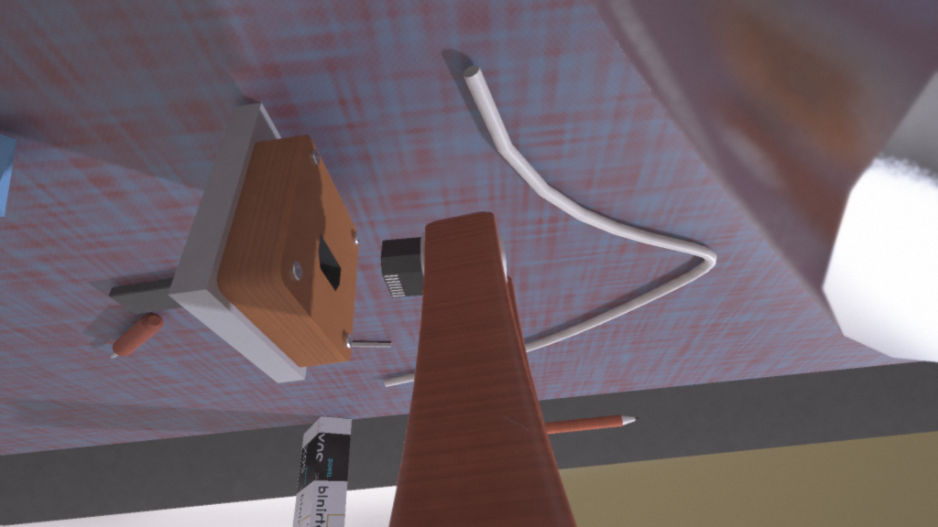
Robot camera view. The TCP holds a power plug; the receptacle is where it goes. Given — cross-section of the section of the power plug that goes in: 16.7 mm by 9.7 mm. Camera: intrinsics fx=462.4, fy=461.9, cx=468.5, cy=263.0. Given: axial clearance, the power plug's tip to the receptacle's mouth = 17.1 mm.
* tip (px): (387, 272)
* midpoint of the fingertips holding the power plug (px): (472, 253)
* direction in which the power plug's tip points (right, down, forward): [-1.00, 0.08, 0.05]
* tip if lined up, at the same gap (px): (388, 257)
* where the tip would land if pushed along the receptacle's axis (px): (328, 280)
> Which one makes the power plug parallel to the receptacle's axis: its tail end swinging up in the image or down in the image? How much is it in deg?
up, 3 degrees
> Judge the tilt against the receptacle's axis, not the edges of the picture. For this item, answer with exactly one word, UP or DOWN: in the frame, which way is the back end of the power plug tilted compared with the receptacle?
DOWN
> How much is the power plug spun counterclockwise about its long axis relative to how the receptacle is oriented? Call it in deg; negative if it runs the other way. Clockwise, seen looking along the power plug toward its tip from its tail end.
0
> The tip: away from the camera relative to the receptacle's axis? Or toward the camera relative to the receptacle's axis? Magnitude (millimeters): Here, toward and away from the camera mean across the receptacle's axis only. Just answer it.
toward, 2.8 mm
